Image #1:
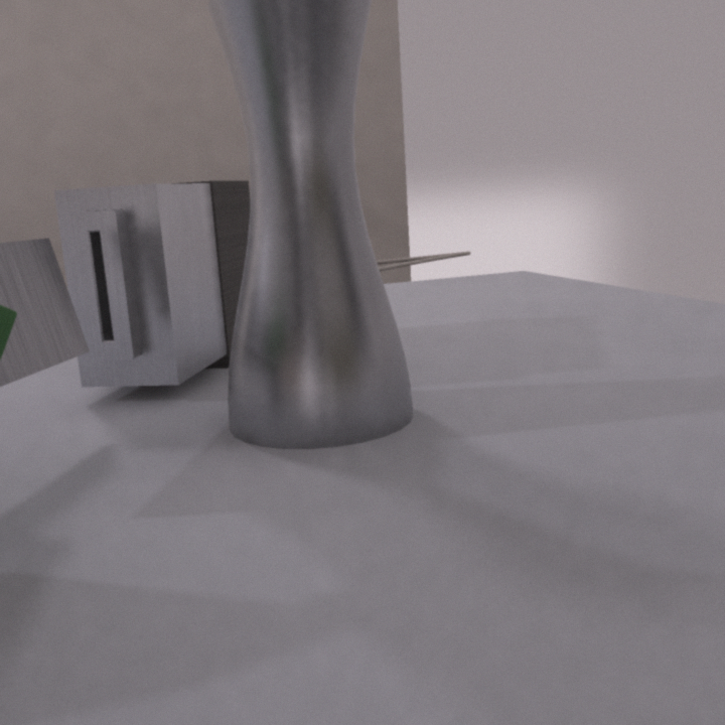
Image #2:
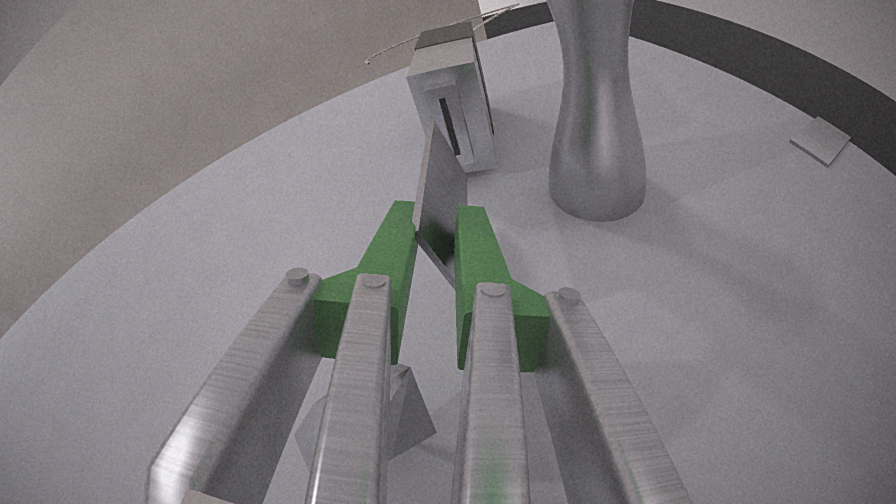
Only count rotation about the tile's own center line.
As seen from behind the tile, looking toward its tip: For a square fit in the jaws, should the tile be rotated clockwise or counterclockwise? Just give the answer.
clockwise
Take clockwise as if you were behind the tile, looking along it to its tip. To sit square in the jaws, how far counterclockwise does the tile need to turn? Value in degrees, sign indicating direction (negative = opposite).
-31.3
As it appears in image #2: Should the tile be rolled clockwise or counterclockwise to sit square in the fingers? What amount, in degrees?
clockwise, 31.3°
